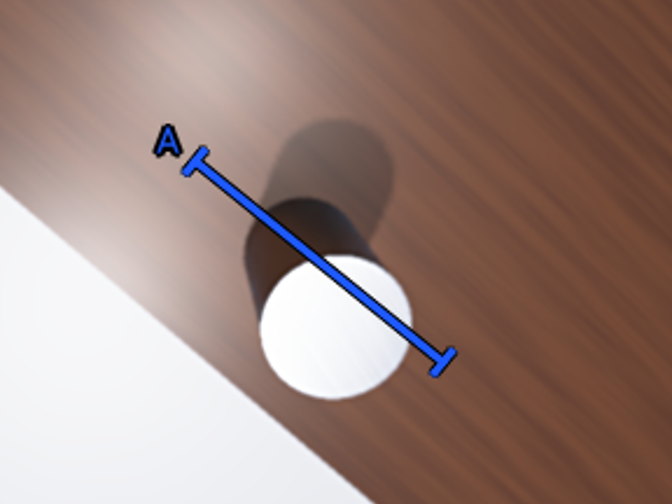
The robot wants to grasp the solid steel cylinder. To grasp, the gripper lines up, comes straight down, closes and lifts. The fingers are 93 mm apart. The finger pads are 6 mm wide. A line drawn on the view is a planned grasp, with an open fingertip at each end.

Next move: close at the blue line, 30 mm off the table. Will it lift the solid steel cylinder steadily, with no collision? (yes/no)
yes
